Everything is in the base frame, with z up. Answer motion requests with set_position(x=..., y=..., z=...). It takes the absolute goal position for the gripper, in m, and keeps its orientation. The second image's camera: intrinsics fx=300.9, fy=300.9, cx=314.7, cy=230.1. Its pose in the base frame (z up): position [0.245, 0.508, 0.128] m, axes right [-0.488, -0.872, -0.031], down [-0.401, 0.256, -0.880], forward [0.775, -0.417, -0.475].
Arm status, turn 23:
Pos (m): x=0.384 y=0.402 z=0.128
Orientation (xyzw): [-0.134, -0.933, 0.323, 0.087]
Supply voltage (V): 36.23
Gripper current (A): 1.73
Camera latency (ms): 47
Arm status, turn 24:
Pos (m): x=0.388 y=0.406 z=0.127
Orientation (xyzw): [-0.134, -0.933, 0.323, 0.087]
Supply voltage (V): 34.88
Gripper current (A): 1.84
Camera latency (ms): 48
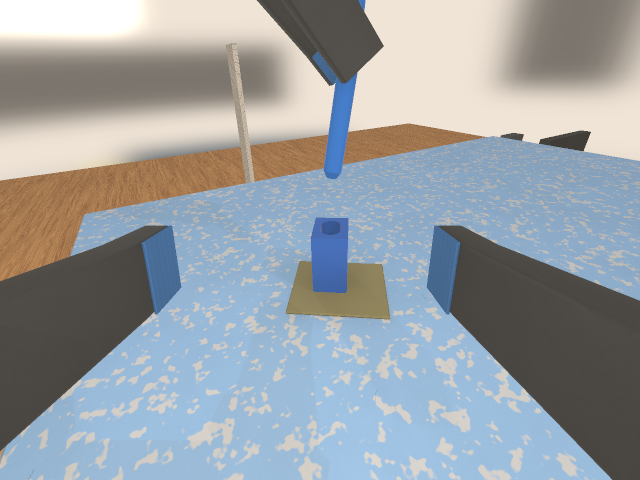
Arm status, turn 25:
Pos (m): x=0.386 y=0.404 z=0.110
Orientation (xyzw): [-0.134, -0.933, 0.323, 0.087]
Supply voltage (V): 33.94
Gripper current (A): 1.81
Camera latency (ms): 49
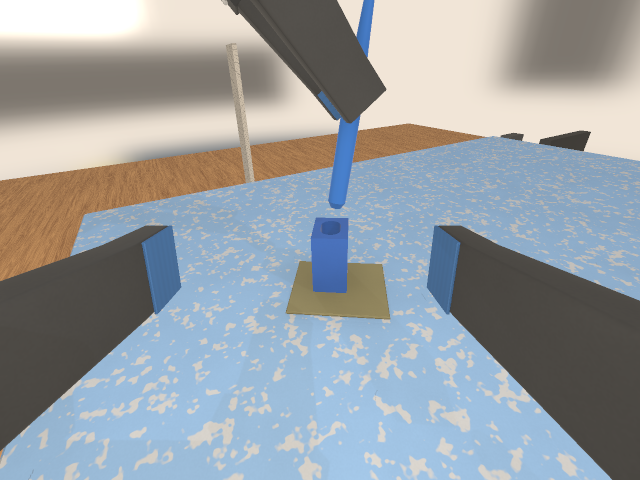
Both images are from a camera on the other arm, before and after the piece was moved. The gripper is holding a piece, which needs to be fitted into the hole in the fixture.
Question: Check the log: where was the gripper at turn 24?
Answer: x=0.388 y=0.406 z=0.127
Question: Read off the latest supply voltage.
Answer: 33.94 V
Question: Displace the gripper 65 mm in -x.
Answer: set_position(x=0.321, y=0.404, z=0.110)
